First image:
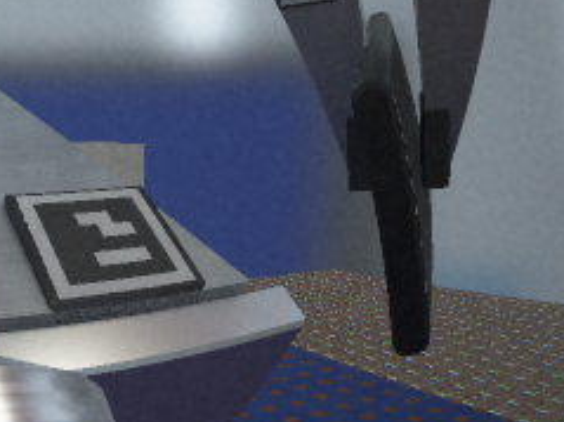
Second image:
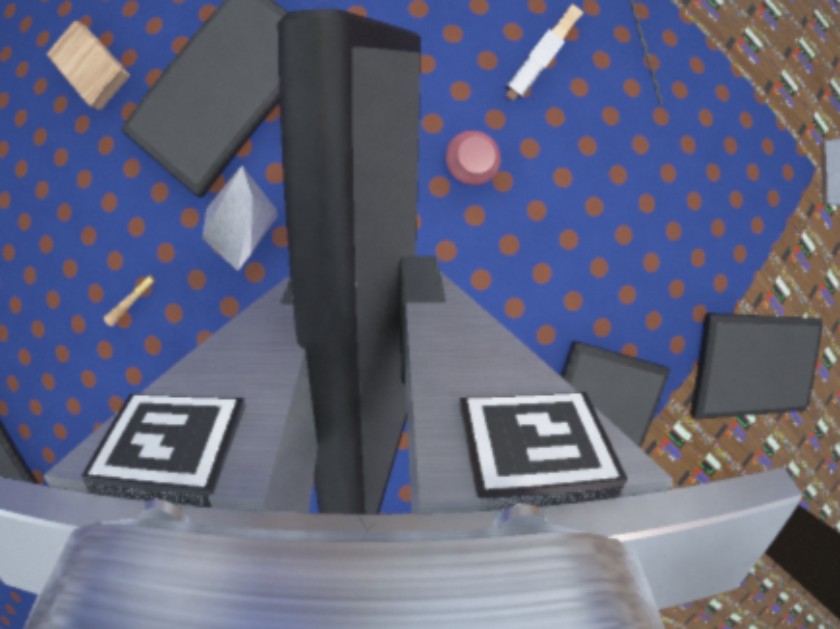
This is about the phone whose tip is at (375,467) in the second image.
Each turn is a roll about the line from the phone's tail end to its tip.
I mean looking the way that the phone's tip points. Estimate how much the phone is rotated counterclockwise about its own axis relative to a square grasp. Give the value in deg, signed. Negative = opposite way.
-12.2
